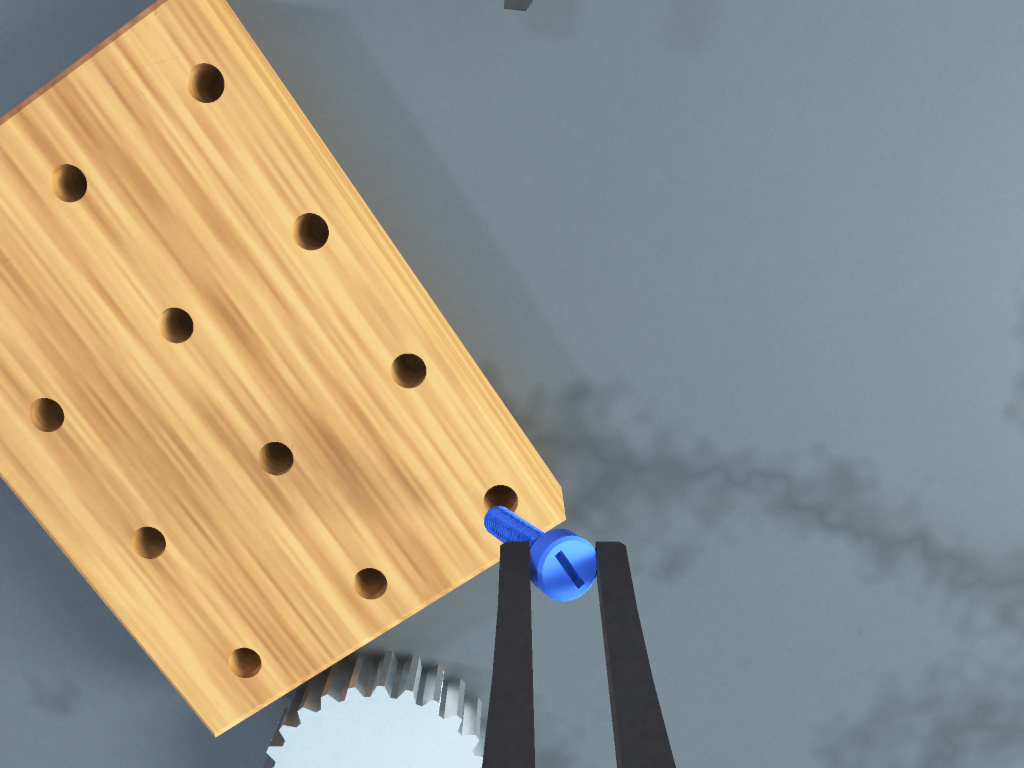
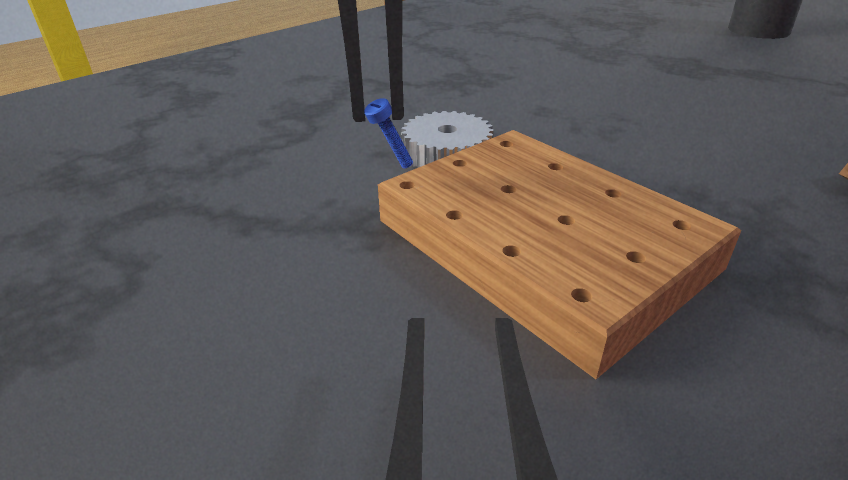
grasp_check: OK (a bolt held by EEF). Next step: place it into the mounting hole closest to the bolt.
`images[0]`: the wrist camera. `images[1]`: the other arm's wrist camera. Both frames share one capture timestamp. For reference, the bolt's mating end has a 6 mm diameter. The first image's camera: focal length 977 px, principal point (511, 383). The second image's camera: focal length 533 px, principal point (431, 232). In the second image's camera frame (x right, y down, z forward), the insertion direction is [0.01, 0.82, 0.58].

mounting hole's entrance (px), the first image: (500, 501)
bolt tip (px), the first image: (496, 519)
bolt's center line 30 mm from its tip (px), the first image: (562, 564)
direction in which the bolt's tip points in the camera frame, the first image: [-0.39, -0.13, 0.91]
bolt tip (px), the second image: (407, 164)
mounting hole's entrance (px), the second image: (407, 185)
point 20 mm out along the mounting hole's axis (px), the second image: (405, 146)
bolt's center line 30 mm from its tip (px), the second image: (378, 111)
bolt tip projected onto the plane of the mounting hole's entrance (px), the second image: (408, 185)
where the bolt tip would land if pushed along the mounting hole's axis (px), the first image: (497, 500)
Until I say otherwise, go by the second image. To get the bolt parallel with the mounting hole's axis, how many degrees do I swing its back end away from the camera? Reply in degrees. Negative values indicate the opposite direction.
6.3
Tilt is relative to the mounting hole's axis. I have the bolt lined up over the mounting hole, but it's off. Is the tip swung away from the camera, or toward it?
Away from the camera.
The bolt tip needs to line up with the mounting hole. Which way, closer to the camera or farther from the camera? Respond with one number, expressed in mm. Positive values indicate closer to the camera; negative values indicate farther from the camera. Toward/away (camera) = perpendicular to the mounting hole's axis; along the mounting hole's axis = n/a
-0.1
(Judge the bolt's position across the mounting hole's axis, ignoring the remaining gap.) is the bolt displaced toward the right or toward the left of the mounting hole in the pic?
toward the right
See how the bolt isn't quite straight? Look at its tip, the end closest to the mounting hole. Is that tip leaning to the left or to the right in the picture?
Right
